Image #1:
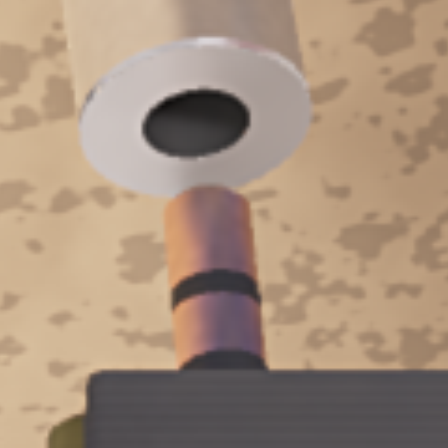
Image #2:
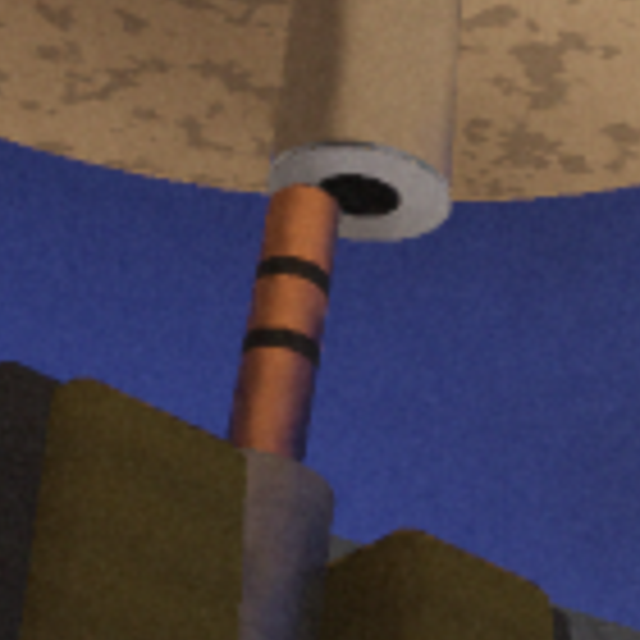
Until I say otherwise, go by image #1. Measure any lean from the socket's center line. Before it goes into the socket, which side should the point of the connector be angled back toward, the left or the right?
It should be angled back toward the left.

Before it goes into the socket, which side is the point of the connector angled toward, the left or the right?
It's angled toward the right.

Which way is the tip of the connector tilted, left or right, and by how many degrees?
Right, 3 degrees

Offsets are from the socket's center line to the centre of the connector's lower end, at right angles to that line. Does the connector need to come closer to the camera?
Yes.

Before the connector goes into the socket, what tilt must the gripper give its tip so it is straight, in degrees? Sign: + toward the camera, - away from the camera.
-5°
